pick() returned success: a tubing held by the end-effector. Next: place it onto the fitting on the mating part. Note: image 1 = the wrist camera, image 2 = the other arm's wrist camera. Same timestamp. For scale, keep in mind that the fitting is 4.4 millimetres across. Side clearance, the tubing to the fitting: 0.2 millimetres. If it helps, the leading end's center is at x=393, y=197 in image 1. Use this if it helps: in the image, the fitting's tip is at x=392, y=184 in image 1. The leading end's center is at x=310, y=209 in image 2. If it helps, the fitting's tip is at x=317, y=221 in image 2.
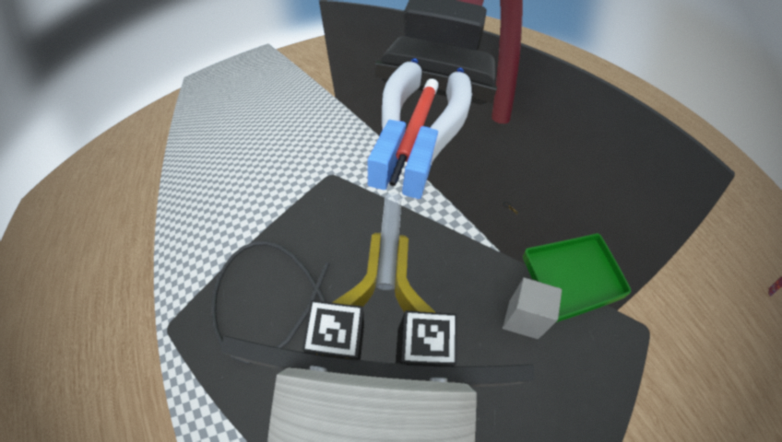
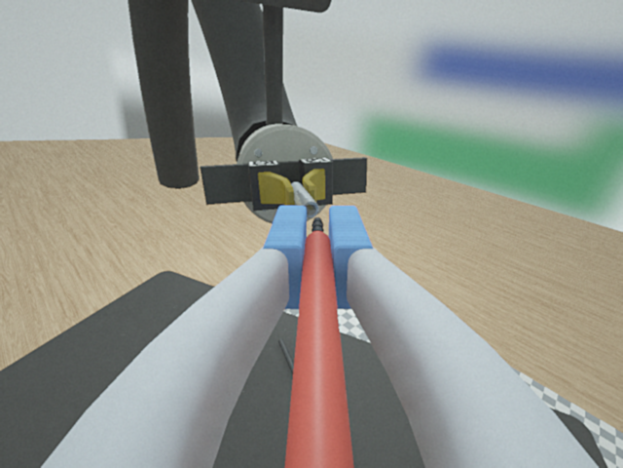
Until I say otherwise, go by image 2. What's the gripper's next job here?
Tilt the tubing's tail end 12° right and 2° closer to the camera, pivoting on its leading end. Shift the tubing 0.003 m right and 0.002 m farther from the camera. Then push it straight on.
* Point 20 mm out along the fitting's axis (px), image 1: x=379, y=217
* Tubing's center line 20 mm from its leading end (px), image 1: x=389, y=236
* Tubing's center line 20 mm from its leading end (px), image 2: x=302, y=198
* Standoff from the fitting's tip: 0.009 m
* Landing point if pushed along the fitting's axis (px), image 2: x=309, y=217
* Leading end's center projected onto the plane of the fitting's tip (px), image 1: x=398, y=183
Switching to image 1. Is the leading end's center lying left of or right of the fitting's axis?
Right
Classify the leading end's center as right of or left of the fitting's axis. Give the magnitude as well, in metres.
0.003 m right
